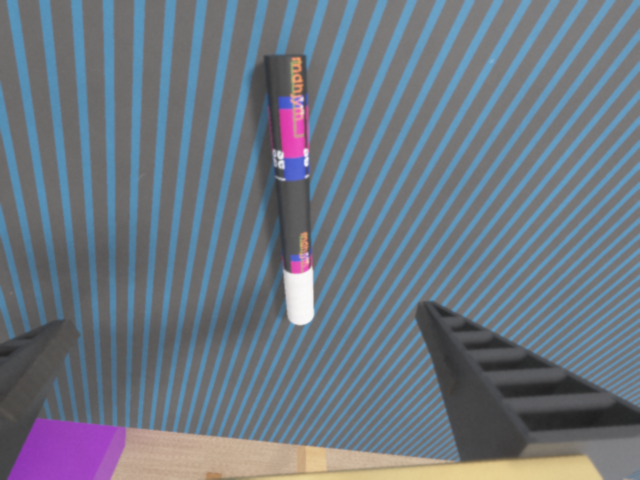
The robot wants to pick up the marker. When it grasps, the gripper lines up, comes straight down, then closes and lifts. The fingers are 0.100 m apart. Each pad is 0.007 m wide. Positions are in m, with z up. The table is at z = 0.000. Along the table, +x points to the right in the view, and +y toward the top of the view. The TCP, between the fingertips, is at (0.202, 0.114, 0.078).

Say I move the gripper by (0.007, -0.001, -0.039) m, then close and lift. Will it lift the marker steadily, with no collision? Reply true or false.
false
